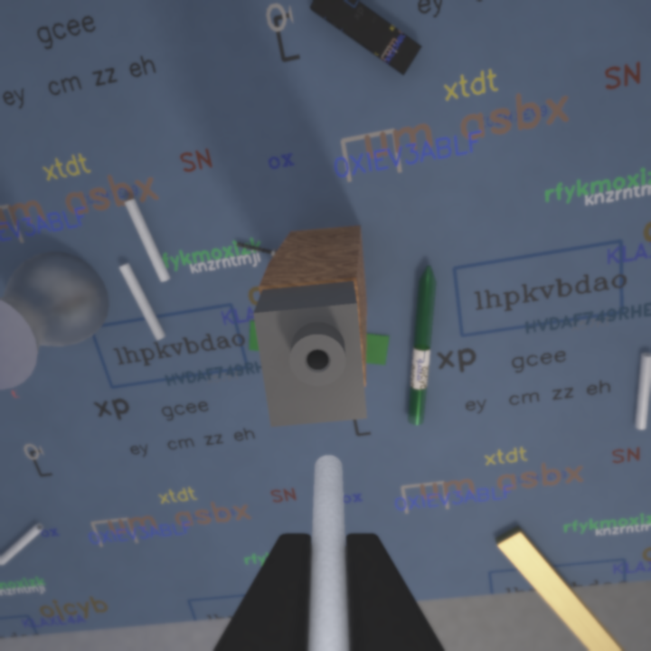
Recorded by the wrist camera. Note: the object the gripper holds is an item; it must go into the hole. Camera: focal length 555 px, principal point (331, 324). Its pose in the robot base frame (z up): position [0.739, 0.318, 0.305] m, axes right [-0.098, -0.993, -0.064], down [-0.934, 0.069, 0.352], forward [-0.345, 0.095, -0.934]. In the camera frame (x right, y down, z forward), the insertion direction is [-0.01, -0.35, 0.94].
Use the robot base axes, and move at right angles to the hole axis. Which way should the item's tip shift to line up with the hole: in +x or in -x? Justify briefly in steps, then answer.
Move right ≈ -3.5 mm, along [-0.12, -0.99, -0.07]
Move away from the camera ≈ 3.1 mm, along [-0.99, 0.12, 0.01]
x: -3.5 × -0.12 + 3.1 × -0.99 = -2.6 mm
Answer: -x
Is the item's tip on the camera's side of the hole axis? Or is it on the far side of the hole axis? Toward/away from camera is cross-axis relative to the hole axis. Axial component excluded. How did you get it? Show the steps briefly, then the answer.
Tip at (328, 466), hole at (317, 360)
Gap along the axis ≈ 65.2 mm
Pushed straight in, it lands at (328, 352)
Its miss has a component of 8.4 px towards the camera
Scale that way ≈ 2.74 px/mm
Offset = 8.4 / 2.74 = 3.1 mm
Answer: camera's side
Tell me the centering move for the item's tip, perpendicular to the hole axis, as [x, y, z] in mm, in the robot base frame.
[-2.6, 3.8, 0.3]
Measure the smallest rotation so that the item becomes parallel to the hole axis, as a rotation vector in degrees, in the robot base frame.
[0, 0, 0]
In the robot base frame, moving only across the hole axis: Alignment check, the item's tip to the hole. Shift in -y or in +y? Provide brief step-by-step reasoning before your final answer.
Move right ≈ -3.5 mm, along [-0.12, -0.99, -0.07]
Move away from the camera ≈ 3.1 mm, along [-0.99, 0.12, 0.01]
y: -3.5 × -0.99 + 3.1 × 0.12 = 3.8 mm
Answer: +y
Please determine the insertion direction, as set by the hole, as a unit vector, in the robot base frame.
[0.00, 0.07, -1.00]
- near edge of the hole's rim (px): (317, 350)
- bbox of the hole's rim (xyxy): [306, 350, 328, 370]
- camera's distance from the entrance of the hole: 18.7 cm
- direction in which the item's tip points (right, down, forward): [-0.01, -0.35, 0.94]
